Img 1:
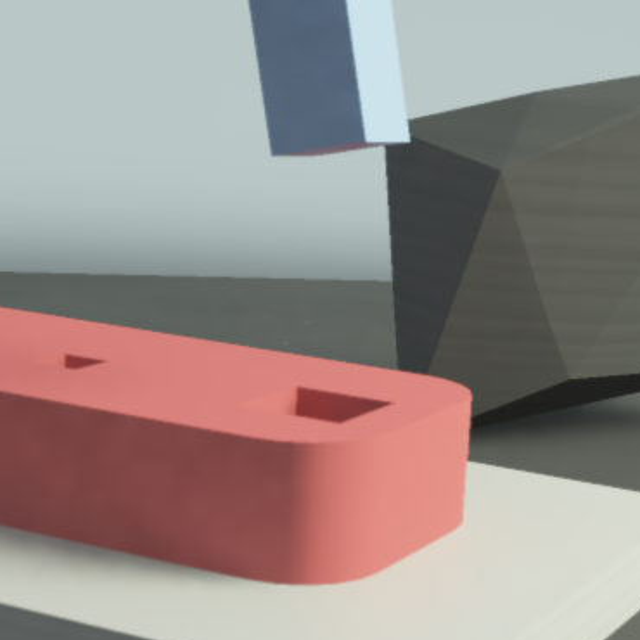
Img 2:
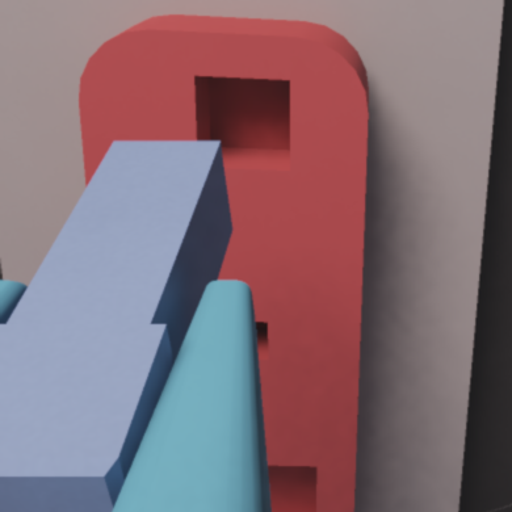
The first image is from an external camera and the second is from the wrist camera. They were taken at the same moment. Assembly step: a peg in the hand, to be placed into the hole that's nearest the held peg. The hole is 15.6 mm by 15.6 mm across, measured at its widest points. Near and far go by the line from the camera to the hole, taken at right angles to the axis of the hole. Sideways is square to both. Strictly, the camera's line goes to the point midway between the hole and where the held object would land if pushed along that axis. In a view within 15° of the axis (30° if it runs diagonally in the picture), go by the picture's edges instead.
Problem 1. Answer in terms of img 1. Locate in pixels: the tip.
[341, 149]
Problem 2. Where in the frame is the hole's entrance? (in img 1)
[317, 404]
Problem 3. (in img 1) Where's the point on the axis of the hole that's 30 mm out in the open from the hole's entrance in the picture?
[326, 177]
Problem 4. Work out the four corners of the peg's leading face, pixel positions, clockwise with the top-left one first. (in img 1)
[271, 156], [366, 141], [409, 141], [318, 156]
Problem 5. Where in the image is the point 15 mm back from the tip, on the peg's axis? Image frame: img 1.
[325, 31]
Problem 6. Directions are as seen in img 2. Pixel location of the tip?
[175, 186]
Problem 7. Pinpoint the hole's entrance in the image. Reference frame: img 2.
[243, 124]
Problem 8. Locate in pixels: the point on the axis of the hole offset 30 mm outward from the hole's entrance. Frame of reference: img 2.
[212, 178]
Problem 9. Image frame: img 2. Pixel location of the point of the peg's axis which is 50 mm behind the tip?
[47, 484]
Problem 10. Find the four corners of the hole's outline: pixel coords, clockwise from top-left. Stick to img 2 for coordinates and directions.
[194, 75], [290, 80], [289, 170], [197, 167]
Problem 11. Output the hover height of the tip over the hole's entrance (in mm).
33 mm
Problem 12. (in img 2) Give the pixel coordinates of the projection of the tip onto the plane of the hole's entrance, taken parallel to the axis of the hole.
[217, 124]
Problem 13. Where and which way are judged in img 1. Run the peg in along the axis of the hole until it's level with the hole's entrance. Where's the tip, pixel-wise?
[331, 398]
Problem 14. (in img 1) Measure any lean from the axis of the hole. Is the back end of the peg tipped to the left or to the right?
left
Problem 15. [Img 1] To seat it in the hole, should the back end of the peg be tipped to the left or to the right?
right
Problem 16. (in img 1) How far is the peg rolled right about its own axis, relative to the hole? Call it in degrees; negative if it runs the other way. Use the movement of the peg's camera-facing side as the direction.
4
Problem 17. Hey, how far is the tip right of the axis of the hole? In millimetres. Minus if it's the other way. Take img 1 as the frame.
2
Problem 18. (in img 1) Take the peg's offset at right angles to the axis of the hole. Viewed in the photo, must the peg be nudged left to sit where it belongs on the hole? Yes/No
Yes
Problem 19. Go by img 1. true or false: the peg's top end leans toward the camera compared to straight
false
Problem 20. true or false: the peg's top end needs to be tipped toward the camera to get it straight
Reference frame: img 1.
true
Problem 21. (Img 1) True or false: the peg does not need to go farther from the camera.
True
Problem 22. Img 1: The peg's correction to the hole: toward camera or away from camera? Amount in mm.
Toward camera, 4 mm.
